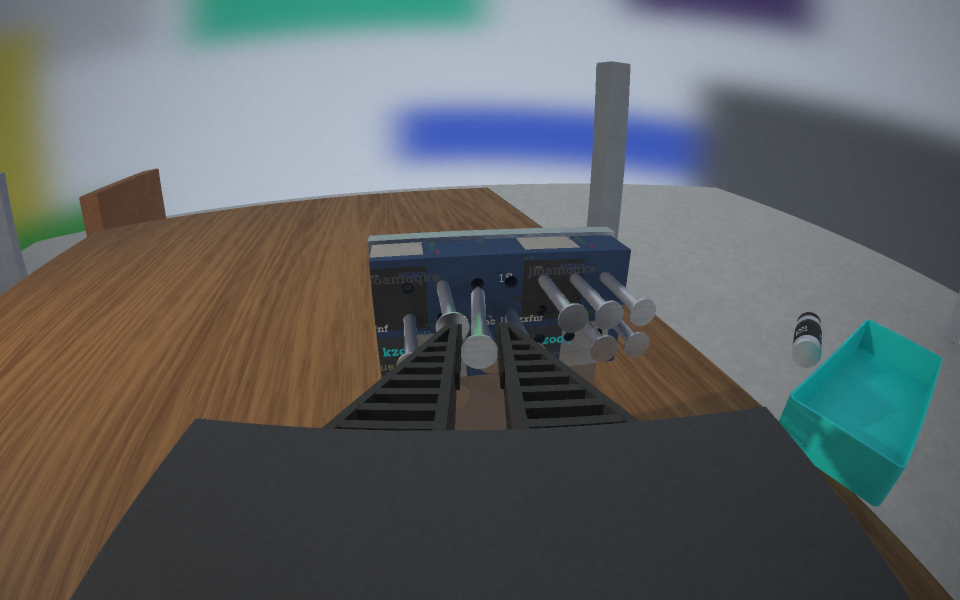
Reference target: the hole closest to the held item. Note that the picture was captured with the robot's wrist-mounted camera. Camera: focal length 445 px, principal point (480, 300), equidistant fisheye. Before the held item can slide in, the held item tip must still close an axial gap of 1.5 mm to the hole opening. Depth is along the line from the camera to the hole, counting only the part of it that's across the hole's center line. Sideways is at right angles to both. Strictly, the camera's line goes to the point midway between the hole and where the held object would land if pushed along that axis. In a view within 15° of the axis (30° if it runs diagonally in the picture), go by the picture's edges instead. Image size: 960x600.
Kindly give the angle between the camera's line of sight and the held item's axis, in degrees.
21°
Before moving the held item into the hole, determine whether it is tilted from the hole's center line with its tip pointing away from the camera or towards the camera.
Away
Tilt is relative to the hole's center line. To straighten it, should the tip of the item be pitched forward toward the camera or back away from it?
The tip should be pitched forward toward the camera.
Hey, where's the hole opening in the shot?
(477, 284)
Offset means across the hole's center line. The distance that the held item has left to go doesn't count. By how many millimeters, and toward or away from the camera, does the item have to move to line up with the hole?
0.7 mm toward the camera.
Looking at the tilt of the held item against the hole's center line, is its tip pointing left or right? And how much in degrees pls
Right, 7°
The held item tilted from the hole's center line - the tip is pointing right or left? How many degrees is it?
Right, 7°
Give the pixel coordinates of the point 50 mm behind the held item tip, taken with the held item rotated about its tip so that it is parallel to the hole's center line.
(502, 346)
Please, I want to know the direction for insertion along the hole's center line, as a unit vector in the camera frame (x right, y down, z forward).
[-0.17, -0.42, 0.89]
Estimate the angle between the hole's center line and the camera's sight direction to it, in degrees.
25°
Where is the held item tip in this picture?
(478, 287)
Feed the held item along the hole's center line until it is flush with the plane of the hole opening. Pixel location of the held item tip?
(477, 285)
